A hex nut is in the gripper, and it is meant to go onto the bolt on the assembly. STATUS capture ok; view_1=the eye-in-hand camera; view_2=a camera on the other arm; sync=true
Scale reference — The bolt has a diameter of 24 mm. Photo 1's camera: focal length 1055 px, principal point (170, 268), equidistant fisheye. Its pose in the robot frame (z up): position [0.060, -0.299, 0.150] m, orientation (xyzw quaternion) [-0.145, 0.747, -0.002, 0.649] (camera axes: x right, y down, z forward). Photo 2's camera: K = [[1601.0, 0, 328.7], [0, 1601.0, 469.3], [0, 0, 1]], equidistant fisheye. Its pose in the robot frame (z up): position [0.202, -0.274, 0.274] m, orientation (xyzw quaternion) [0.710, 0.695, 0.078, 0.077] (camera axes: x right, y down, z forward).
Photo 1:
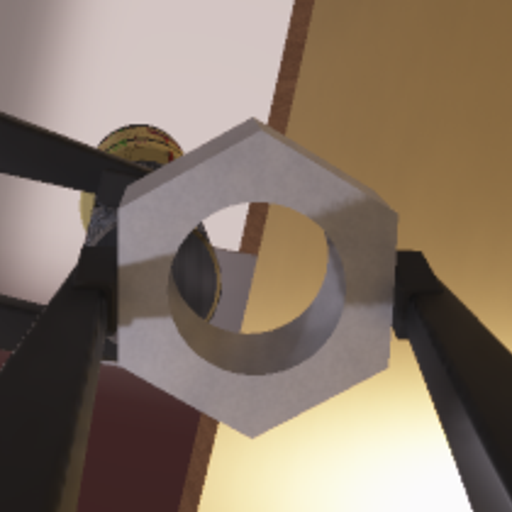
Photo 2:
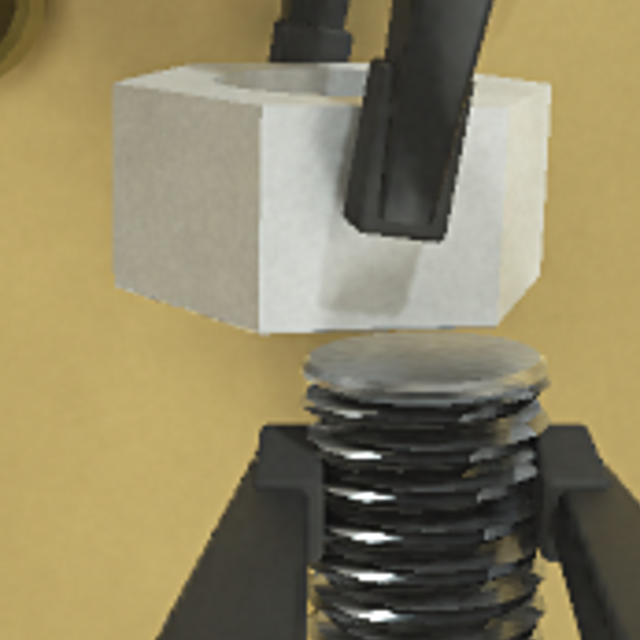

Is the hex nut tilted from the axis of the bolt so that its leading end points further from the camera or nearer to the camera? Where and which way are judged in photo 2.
Further
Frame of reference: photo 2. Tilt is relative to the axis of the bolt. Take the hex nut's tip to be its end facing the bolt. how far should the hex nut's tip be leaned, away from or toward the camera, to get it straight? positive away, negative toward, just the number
-3.0°
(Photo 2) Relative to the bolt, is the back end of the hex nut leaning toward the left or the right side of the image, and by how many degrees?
Toward the right side, 2.8 degrees
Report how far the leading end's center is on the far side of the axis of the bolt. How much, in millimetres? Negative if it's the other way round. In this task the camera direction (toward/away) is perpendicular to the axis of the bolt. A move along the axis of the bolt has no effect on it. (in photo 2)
13.8
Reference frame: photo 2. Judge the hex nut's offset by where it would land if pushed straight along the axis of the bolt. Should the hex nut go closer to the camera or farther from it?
Closer
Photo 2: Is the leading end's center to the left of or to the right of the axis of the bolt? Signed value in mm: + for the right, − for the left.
-8.8
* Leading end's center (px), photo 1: (249, 257)
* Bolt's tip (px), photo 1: (149, 284)
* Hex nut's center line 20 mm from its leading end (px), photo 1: (256, 290)
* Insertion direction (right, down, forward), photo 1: [-0.04, -0.20, 0.98]
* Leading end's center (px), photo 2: (333, 281)
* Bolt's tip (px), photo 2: (424, 355)
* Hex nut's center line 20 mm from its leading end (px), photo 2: (338, 85)
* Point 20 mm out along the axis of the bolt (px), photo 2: (422, 141)
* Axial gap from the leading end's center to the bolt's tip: 4.6 mm
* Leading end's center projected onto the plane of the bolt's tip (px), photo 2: (334, 326)
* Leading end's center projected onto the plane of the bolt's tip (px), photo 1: (246, 252)
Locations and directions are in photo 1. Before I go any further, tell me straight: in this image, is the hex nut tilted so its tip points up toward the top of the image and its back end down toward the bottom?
Yes
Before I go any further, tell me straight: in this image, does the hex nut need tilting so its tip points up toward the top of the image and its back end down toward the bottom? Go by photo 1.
No
